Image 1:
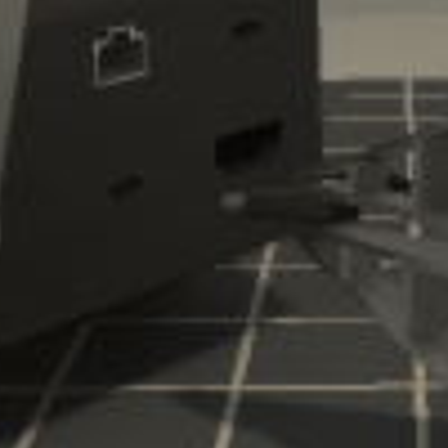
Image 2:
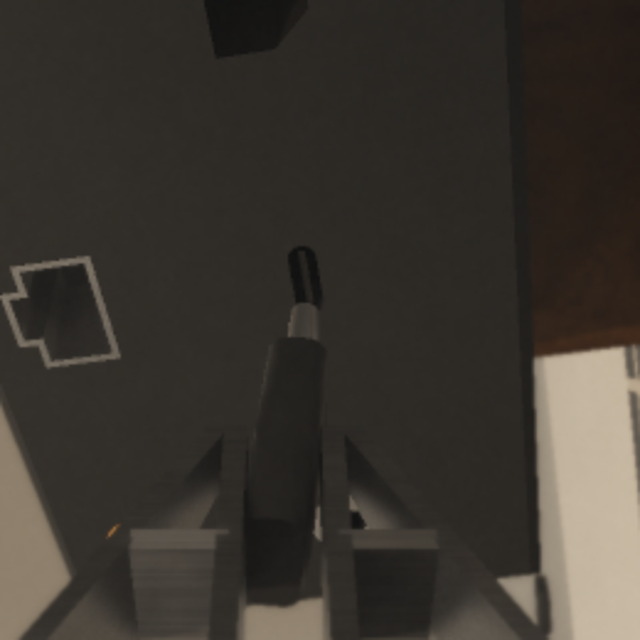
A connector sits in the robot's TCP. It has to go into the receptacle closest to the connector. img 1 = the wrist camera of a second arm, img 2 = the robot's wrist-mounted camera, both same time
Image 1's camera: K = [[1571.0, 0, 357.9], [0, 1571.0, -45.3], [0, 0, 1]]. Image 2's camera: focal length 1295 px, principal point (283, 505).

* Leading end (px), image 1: (236, 200)
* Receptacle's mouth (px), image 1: (126, 188)
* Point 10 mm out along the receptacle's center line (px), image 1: (161, 196)
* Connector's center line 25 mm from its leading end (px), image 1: (331, 209)
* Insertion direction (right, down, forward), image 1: [-0.79, -0.07, 0.61]
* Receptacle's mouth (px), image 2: (305, 280)
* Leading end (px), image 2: (305, 337)
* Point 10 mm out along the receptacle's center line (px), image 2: (307, 335)
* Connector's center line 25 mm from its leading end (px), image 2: (277, 532)
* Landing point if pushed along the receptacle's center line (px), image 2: (302, 210)
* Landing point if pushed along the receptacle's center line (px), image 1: (157, 183)
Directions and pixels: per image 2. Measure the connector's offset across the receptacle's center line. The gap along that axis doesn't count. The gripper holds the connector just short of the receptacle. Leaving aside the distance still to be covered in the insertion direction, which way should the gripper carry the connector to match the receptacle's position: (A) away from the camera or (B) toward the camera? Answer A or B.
A
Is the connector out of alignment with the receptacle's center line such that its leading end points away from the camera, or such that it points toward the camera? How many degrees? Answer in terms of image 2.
Toward, 1.2 degrees
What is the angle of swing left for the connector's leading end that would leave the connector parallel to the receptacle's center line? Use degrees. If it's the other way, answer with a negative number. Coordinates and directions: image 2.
5.6
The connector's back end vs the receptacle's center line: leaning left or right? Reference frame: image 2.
Left
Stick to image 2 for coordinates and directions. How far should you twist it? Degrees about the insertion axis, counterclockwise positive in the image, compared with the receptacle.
+9.3
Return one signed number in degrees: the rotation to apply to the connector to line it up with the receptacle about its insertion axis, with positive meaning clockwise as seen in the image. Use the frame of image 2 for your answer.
-9.3
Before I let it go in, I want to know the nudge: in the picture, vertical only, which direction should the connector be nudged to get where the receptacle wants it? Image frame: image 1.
Down
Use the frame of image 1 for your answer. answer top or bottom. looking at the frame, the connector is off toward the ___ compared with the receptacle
top
